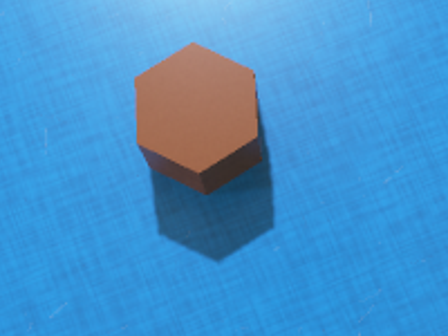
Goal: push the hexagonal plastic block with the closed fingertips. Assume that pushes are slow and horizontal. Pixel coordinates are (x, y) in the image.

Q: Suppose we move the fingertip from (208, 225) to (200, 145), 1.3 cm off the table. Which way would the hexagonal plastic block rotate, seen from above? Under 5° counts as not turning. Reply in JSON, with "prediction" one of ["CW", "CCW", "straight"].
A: {"prediction": "straight"}
